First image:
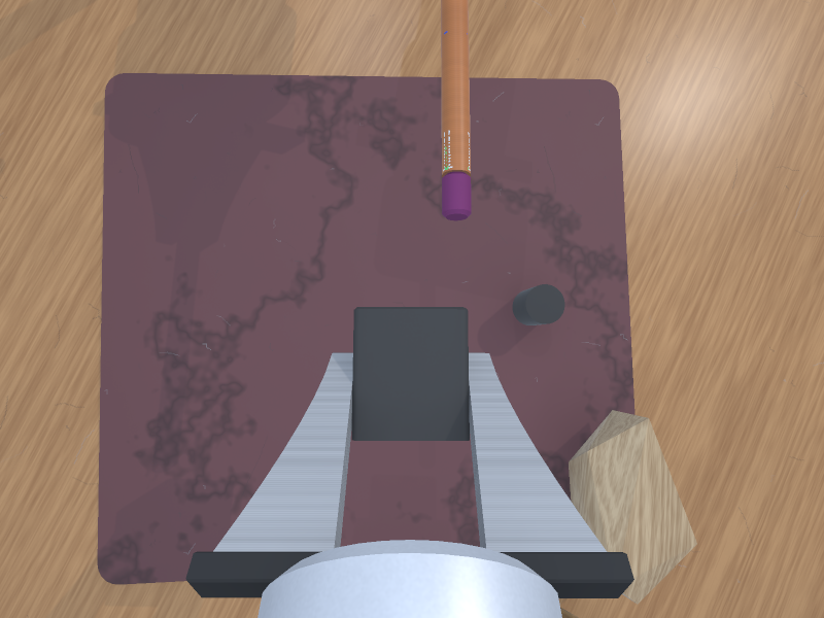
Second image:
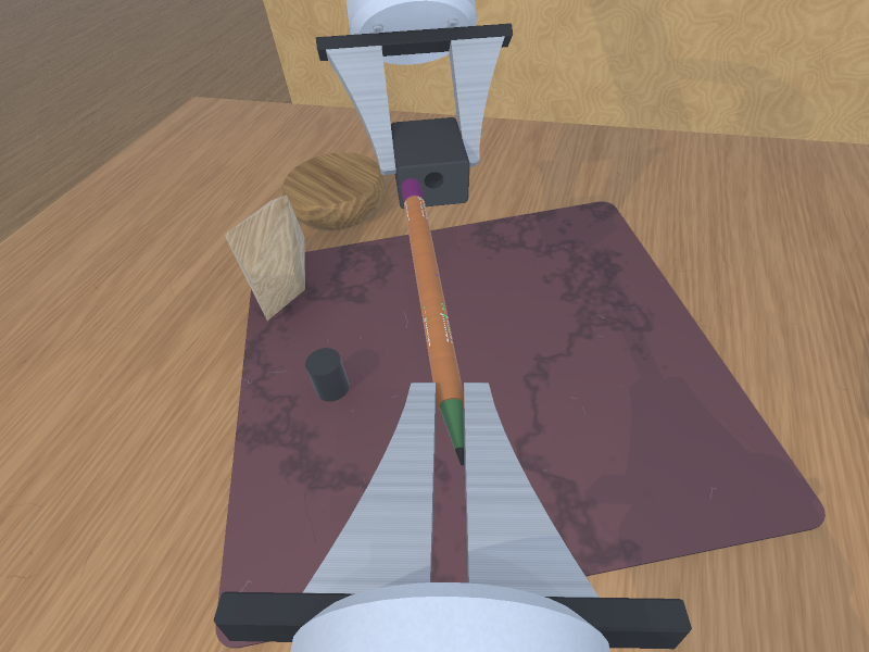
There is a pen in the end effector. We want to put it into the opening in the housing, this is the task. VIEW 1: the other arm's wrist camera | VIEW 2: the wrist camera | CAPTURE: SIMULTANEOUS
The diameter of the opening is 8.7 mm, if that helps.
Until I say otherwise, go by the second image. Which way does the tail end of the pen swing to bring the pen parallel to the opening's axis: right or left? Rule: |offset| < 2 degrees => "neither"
neither

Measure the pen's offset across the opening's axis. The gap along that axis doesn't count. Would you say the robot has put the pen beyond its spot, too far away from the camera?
No

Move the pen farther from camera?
Yes

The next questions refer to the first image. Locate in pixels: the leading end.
[456, 217]

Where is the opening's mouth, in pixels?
[411, 310]

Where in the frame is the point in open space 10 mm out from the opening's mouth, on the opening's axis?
[411, 277]

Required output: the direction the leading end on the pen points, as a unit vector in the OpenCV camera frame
[0.00, 0.99, -0.14]

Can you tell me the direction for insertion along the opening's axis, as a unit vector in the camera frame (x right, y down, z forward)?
[0.00, 0.99, -0.14]

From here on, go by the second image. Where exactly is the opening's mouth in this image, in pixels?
[433, 180]

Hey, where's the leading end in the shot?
[410, 185]

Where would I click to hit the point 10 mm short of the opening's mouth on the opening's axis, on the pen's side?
[437, 194]

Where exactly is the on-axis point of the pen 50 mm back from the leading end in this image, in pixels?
[427, 275]

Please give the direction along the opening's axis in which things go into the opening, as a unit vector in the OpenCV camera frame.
[-0.14, -0.77, 0.62]

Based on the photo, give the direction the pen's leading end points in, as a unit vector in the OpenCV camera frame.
[-0.14, -0.77, 0.62]

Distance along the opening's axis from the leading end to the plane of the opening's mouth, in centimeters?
2.33 cm

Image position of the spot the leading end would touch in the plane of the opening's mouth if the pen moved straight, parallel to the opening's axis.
[404, 151]

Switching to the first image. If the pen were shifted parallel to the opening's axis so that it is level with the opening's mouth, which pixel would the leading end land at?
[457, 302]
